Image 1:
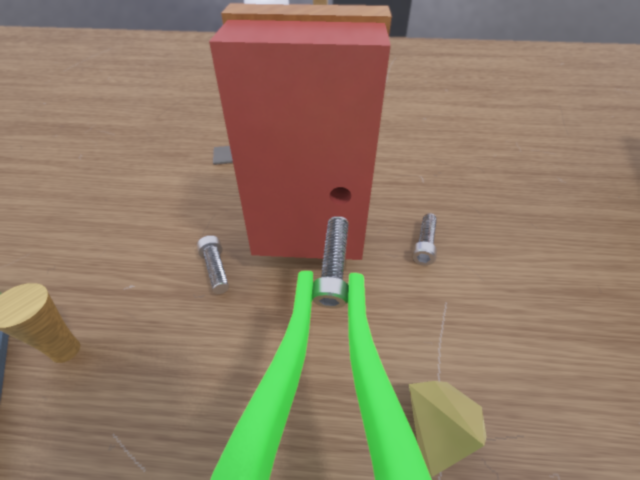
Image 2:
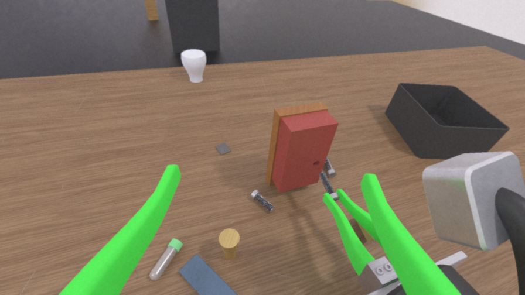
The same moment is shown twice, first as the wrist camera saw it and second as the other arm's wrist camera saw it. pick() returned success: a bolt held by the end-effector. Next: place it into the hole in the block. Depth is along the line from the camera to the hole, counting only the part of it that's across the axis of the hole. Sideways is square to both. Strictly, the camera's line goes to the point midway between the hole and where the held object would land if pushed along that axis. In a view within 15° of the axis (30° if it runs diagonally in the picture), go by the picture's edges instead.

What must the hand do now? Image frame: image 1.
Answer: Swing the bolt's rear end 4 degrees to the right and 12 degrees nearer to the camera, pivoting on its leading end. Shift the bolt 0.5 mm to the right and 1.3 mm nearer to the camera. Then guide it straight in.
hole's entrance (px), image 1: (340, 195)
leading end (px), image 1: (338, 222)
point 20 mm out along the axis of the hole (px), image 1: (339, 229)
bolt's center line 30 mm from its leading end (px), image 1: (330, 294)
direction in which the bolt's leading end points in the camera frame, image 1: [0.12, -0.84, 0.53]
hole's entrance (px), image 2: (316, 163)
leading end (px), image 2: (322, 173)
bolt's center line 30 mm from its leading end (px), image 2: (333, 198)
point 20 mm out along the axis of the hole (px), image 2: (325, 176)
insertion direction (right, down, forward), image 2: [-0.35, -0.65, 0.68]
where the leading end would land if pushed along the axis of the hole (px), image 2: (315, 164)
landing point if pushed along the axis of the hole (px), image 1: (339, 198)
